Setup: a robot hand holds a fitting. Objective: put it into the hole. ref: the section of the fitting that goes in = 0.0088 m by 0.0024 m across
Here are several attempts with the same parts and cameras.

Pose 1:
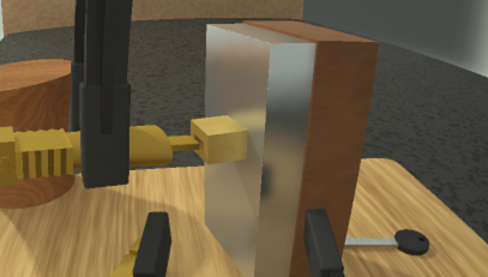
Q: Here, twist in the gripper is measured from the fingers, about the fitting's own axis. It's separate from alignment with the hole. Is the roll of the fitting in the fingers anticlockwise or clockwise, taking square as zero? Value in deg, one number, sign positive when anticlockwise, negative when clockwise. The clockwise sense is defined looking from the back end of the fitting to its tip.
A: 0

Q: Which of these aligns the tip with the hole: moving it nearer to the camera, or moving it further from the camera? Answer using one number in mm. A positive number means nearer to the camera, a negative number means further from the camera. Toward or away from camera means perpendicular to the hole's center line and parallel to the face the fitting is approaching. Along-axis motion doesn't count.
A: 2.2

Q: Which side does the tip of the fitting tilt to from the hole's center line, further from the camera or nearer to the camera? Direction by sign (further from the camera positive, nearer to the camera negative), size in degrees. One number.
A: 8

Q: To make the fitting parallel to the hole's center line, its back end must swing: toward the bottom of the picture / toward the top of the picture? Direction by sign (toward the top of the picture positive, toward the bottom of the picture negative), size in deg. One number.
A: -5

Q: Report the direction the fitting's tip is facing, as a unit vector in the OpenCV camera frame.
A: [0.83, -0.10, 0.54]

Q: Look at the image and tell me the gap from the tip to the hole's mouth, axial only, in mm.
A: 0.9 mm

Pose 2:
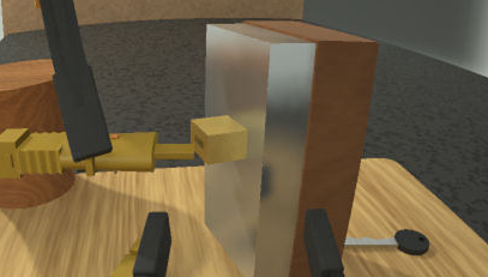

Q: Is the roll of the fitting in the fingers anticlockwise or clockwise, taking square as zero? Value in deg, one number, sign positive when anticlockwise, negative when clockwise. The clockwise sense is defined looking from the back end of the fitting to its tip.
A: -32

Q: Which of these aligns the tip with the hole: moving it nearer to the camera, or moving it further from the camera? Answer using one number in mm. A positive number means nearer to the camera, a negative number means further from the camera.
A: -1.3

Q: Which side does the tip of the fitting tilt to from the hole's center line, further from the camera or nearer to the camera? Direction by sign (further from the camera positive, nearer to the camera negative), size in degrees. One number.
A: -19

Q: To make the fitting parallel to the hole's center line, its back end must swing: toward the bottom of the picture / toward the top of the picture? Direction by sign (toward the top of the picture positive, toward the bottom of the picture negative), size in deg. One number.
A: -9

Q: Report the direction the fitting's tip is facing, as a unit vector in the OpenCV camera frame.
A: [0.99, 0.00, 0.11]

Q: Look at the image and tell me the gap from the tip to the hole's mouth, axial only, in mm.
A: 2.7 mm

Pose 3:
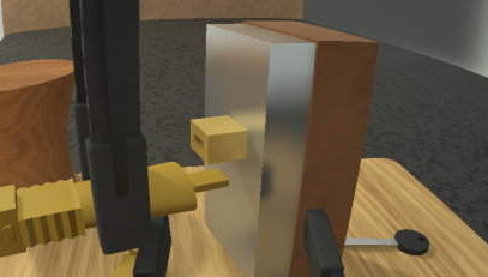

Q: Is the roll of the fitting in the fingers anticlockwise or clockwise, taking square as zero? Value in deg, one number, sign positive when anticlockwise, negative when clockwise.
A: 0

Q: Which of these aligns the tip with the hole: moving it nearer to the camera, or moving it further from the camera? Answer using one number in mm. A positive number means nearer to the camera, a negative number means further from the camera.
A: -18.2

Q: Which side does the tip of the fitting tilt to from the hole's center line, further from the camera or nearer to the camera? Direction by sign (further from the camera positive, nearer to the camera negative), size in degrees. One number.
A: 2

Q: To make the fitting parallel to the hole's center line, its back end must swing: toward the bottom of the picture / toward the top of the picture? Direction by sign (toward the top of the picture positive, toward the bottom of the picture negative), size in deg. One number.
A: 0

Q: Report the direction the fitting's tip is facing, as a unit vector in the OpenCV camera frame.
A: [0.88, -0.19, 0.44]

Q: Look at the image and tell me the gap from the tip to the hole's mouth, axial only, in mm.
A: 0.3 mm

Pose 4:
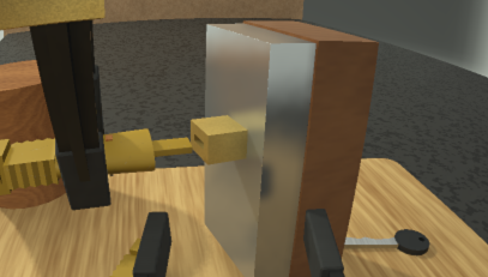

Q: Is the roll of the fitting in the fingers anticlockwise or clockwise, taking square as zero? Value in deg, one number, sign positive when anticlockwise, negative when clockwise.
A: 28

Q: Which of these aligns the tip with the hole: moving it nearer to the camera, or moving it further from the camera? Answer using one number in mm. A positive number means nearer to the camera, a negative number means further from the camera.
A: -2.0

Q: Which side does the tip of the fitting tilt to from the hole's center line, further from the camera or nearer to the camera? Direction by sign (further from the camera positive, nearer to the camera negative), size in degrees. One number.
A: -8

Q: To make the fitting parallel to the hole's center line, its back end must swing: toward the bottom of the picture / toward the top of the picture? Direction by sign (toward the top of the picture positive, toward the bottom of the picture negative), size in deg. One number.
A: -3

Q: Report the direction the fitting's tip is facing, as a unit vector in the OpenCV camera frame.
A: [0.95, -0.12, 0.30]

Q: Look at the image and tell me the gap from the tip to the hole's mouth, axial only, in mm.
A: 4.1 mm
